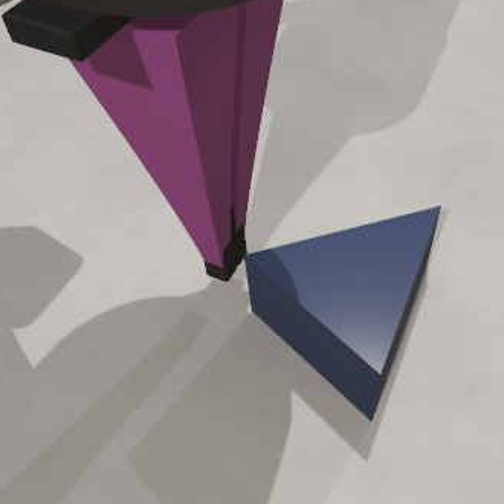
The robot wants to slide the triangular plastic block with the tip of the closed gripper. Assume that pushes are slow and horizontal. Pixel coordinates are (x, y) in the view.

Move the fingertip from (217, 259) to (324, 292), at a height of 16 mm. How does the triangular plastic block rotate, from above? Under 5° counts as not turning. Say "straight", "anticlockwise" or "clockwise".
anticlockwise
